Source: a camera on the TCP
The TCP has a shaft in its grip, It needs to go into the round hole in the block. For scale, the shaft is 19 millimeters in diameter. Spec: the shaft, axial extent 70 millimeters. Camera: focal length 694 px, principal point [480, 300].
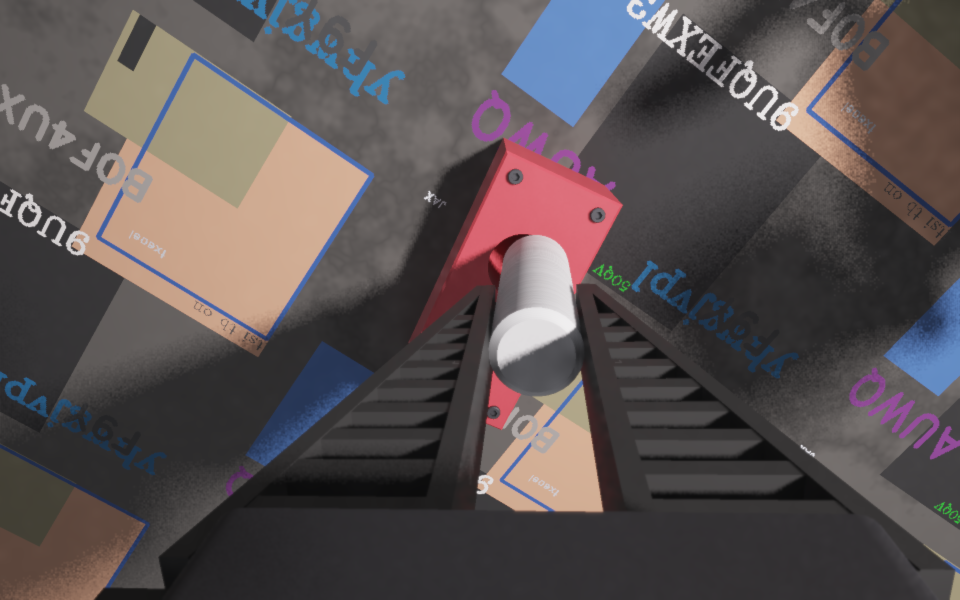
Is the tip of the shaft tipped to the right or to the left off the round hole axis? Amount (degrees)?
3° right
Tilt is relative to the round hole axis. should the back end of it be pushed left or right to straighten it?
right
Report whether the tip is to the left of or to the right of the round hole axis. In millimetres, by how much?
3.8 mm right
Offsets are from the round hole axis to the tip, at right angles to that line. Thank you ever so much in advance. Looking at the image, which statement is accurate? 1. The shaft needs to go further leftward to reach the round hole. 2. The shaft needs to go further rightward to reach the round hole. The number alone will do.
1
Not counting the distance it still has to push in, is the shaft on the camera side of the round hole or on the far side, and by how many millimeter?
On the camera side, 1.8 mm.
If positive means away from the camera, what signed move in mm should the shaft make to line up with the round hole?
+1.8 mm
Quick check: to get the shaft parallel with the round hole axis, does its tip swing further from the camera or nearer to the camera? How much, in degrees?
3° nearer
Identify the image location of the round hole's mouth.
[522, 267]
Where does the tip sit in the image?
[535, 265]
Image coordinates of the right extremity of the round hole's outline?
[556, 260]
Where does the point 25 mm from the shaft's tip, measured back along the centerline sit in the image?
[535, 290]
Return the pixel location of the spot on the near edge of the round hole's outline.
[515, 234]
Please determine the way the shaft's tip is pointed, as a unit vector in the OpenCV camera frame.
[0.07, -0.30, 0.95]
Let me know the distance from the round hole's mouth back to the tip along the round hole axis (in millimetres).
6.6
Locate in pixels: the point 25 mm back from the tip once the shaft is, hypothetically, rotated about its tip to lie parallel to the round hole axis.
[542, 293]
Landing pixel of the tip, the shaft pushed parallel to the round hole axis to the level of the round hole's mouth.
[533, 259]
